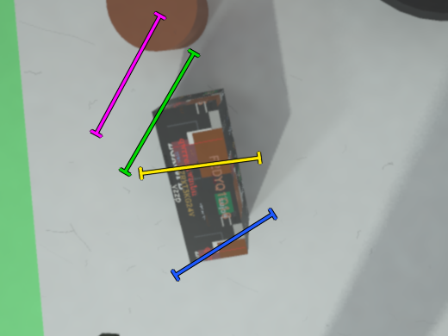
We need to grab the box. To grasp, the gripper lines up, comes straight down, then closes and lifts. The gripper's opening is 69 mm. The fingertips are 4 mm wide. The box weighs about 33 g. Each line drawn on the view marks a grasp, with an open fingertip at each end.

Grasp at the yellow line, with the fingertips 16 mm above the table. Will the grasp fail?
No
